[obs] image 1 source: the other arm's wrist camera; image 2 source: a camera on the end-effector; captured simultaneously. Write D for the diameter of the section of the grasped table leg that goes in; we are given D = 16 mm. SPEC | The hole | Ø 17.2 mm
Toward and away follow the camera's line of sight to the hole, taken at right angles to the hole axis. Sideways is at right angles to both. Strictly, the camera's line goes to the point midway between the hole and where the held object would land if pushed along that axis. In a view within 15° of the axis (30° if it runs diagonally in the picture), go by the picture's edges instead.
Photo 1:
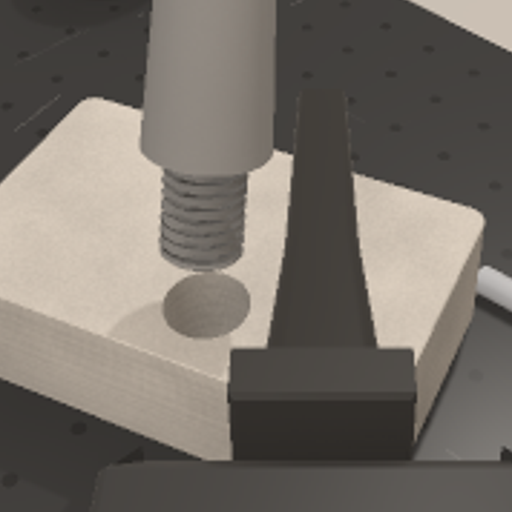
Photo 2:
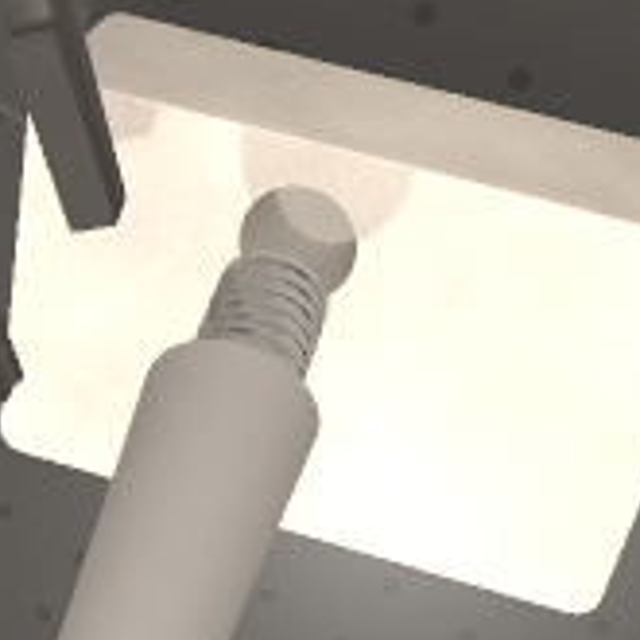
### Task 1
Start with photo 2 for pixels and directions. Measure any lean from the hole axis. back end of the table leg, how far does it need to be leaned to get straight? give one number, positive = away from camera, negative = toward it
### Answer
-17°
